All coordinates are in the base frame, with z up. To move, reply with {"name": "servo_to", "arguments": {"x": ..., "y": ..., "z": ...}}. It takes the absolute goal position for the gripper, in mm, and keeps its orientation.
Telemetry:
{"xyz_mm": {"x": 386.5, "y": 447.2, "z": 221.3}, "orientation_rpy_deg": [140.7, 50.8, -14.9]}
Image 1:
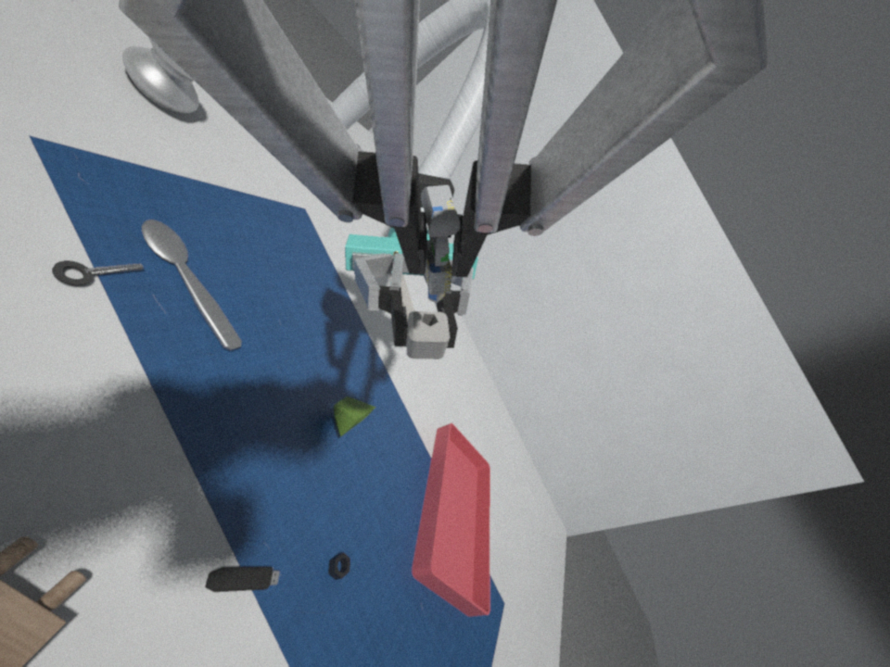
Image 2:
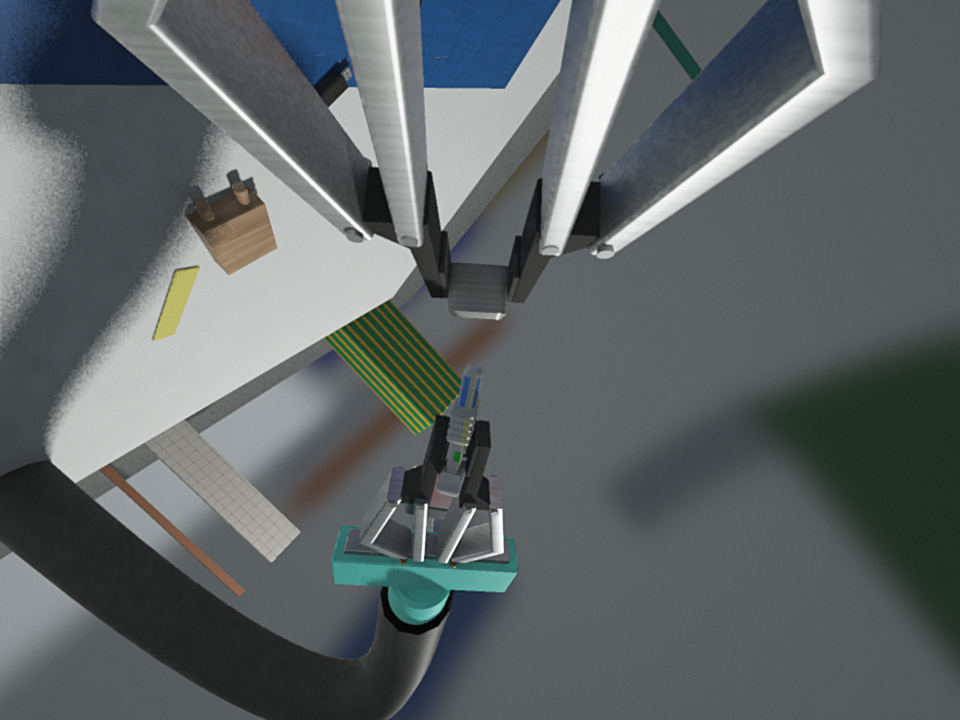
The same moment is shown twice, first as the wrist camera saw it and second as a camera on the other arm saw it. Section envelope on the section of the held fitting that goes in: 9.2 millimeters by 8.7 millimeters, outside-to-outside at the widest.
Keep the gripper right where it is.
{"name": "servo_to", "arguments": {"x": 386.5, "y": 447.2, "z": 221.3}}
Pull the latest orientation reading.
[140.7, 50.8, -14.9]
